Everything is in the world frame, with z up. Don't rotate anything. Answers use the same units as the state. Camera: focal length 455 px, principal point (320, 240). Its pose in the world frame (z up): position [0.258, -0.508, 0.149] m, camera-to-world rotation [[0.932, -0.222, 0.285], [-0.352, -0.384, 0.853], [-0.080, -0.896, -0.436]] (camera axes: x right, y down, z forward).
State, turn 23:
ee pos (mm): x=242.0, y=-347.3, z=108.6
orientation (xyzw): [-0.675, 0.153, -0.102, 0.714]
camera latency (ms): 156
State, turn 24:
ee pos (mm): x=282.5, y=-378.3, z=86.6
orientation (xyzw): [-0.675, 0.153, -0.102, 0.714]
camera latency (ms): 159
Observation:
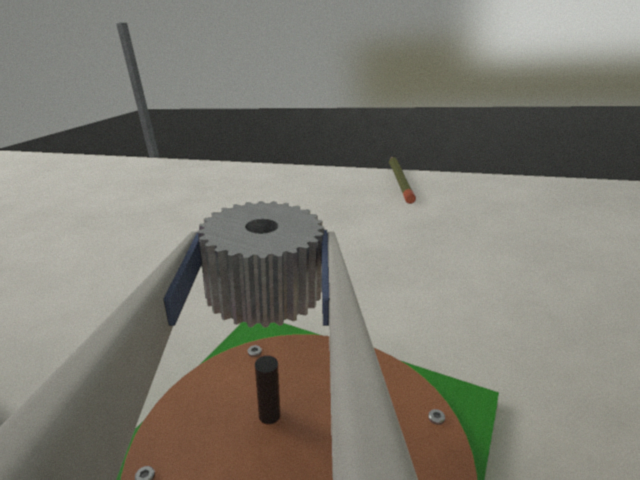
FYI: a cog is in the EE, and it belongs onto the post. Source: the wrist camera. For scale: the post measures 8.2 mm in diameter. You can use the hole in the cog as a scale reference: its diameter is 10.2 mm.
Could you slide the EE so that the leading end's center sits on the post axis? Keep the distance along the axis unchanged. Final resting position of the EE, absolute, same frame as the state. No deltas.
x=280.6, y=-383.0, z=86.4
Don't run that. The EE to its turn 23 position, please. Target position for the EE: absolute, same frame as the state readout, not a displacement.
x=242.0, y=-347.3, z=108.6
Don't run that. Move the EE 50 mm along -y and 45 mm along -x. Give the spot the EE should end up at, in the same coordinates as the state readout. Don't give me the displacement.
x=237.5, y=-428.3, z=86.6
